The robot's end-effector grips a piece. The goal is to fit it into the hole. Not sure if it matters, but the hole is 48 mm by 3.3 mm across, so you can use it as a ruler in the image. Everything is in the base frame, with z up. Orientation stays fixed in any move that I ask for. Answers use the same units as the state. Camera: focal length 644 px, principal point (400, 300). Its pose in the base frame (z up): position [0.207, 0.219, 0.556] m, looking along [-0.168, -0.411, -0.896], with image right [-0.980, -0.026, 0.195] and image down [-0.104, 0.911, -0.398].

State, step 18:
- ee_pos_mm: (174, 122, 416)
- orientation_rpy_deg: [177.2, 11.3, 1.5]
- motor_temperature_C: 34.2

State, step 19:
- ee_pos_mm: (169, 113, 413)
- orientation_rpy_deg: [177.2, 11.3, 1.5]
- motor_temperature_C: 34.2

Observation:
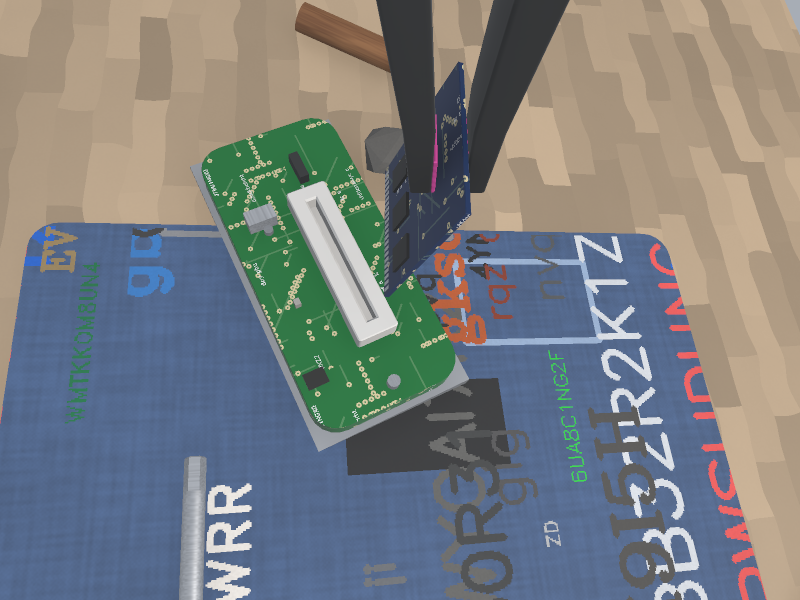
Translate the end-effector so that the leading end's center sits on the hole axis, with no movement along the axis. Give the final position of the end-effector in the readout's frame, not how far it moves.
(183, 119, 411)
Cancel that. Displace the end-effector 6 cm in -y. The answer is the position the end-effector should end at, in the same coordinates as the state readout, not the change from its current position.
(169, 53, 413)
